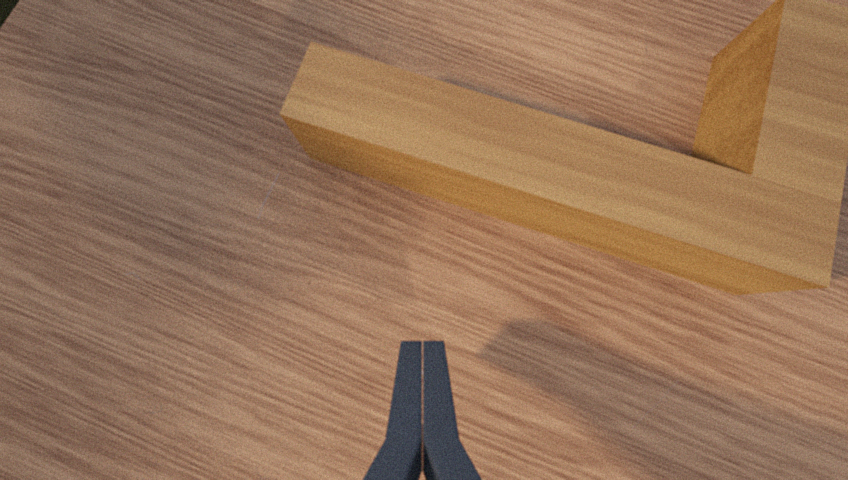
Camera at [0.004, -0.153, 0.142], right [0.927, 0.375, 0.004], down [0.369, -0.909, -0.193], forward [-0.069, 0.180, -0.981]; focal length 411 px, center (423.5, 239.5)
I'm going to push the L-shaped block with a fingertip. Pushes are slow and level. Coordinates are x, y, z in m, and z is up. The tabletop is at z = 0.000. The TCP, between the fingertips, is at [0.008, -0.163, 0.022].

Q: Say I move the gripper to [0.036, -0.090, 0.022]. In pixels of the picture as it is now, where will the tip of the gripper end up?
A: [596, 167]

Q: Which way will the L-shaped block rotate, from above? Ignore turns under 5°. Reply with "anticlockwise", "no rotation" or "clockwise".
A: no rotation
